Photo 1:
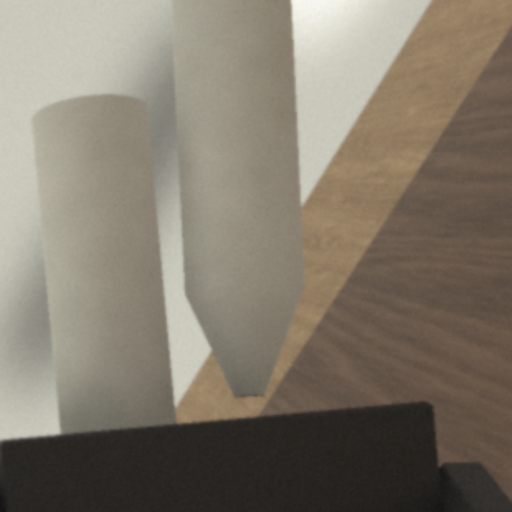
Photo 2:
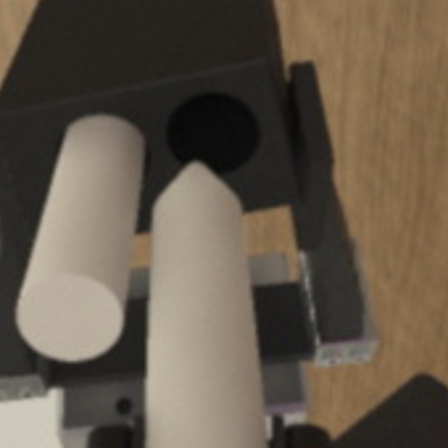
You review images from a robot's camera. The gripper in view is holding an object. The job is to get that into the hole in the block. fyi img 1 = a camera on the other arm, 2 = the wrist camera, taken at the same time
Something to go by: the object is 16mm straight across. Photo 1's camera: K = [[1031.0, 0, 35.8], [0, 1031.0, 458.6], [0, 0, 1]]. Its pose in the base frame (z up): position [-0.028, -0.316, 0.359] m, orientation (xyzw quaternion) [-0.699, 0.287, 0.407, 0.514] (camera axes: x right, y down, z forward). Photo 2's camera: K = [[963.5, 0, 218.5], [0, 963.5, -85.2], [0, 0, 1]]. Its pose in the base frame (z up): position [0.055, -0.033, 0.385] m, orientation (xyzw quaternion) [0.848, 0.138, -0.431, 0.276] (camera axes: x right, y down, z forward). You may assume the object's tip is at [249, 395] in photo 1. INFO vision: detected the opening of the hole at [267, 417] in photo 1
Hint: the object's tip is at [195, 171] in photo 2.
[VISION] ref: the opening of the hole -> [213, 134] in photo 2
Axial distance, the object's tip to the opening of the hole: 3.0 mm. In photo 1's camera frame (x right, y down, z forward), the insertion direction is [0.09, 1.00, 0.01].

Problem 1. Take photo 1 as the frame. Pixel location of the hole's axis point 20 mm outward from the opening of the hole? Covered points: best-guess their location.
[254, 276]

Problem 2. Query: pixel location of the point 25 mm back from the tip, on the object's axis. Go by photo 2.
[199, 257]

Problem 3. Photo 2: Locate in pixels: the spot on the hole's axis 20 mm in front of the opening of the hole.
[212, 196]

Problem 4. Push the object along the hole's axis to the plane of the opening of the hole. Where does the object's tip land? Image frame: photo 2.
[196, 162]

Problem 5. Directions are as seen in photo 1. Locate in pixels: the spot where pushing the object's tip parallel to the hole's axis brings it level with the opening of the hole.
[251, 418]

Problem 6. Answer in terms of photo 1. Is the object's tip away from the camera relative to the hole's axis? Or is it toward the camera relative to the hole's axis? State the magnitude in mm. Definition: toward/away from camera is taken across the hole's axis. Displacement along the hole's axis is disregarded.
6.7 mm toward

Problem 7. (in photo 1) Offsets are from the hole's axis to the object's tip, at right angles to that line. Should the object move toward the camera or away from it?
away
